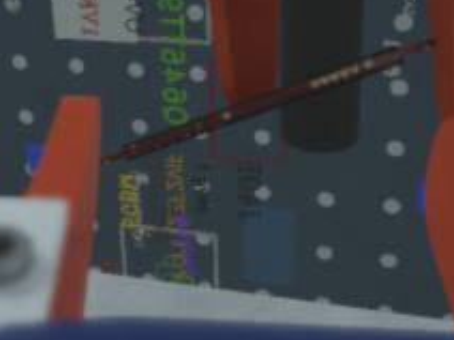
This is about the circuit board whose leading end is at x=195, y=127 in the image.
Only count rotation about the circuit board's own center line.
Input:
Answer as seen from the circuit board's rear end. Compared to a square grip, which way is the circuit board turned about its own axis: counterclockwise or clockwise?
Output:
Clockwise
